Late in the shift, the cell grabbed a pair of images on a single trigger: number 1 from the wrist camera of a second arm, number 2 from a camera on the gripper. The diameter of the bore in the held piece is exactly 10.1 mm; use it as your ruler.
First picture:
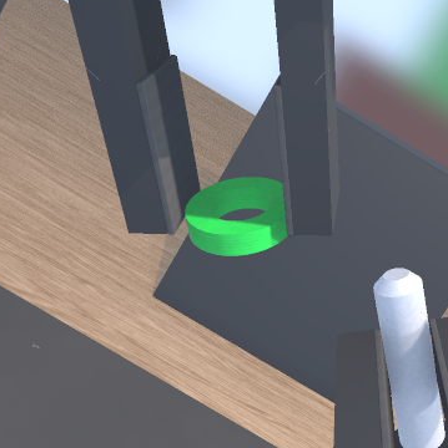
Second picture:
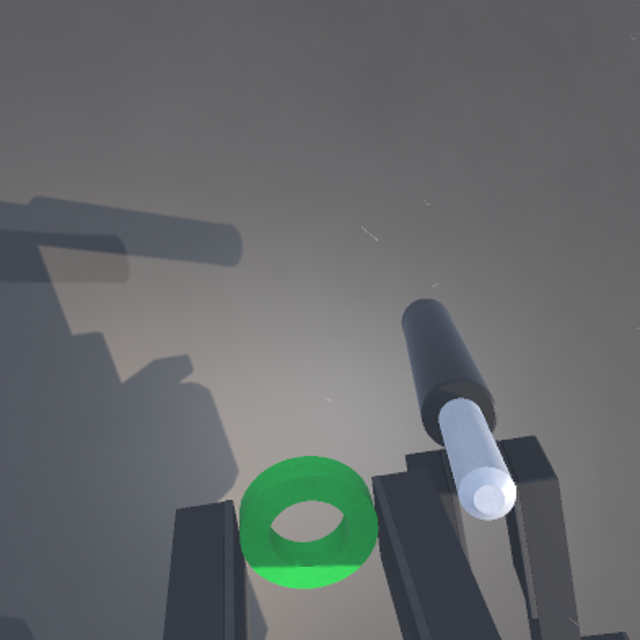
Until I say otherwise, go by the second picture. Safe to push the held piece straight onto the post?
Not yet. Swing the held piece's back end 10° left and 14° towards the camera, pivoting on its leading end. Shift the held piece 24.5 mm right and 4.7 mm away from the camera. Then slide it straight on.
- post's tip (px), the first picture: [396, 274]
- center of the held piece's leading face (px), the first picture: [243, 224]
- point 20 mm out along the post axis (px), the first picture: [376, 155]
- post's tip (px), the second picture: [489, 499]
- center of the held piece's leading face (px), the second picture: [305, 510]
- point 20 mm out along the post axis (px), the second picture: [519, 584]
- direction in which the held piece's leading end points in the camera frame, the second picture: [-0.08, -0.34, 0.94]
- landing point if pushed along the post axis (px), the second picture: [312, 476]
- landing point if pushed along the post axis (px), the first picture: [256, 278]
